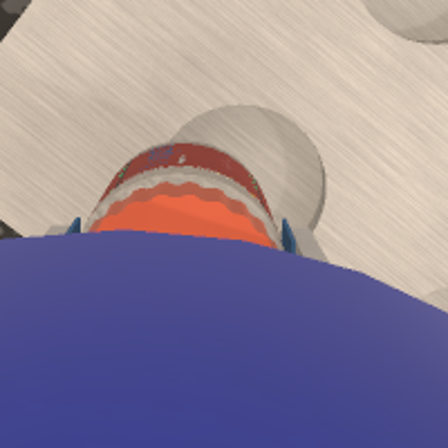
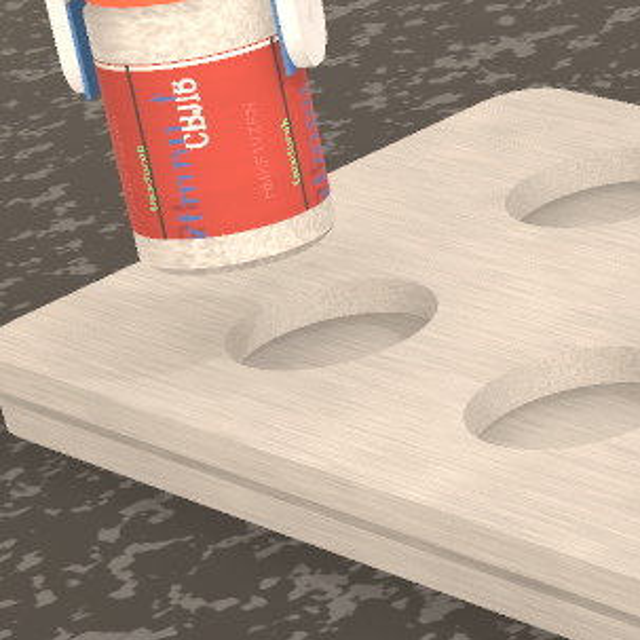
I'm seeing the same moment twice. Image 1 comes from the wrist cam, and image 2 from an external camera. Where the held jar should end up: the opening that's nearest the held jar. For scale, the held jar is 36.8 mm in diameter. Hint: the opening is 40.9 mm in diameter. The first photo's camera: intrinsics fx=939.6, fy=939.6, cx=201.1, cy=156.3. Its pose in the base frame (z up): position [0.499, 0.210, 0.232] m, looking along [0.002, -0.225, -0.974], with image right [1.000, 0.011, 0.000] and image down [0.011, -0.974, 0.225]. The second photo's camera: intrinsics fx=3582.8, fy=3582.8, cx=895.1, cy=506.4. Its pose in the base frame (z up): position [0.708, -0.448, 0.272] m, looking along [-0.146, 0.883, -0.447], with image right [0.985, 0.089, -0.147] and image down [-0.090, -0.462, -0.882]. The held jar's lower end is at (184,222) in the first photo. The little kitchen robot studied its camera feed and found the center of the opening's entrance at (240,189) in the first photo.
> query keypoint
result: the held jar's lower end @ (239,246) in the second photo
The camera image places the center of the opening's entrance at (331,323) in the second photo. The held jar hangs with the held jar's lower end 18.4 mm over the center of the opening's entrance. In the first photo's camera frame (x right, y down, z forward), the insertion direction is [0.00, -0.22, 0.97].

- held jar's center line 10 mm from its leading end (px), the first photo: (183,232)
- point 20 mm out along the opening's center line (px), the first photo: (243,213)
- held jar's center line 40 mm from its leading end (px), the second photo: (194,37)
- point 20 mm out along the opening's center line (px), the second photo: (307,225)
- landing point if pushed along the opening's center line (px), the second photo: (262,335)
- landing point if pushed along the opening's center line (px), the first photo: (185,200)
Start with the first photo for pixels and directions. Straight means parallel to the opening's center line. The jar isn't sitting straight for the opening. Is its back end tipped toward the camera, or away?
Toward
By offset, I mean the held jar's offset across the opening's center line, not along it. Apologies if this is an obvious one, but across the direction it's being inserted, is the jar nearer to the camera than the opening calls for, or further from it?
further
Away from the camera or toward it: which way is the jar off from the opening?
away
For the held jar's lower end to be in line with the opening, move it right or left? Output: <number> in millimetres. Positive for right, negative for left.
13.0
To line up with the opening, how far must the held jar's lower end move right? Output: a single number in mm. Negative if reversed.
13.0
